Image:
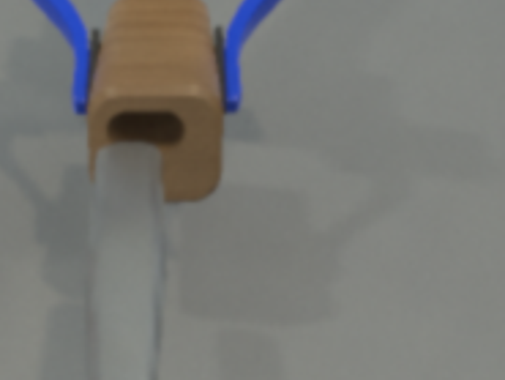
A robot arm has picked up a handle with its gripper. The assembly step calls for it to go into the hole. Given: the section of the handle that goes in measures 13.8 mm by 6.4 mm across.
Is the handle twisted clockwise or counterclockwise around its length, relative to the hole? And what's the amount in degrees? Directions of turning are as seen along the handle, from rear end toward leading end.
0 degrees
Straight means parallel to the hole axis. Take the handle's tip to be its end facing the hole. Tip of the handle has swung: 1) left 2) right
1
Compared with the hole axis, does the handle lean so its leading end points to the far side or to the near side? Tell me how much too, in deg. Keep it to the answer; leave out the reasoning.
0 degrees
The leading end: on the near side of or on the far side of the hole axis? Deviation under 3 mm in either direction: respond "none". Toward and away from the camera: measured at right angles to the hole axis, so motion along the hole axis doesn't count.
none
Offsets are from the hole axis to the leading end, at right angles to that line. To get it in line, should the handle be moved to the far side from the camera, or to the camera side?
To the camera side, 1.4 mm.
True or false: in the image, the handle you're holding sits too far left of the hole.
True
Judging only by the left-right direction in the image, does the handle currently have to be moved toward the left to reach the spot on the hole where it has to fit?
No
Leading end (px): [129, 150]
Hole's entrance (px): [145, 131]
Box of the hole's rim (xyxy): [106, 110, 184, 152]
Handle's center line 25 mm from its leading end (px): [127, 207]
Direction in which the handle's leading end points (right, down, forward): [0.05, -0.50, 0.87]
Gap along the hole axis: 0.0073 m
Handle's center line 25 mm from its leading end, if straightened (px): [123, 207]
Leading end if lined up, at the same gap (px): [144, 145]
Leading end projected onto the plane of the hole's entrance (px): [130, 136]
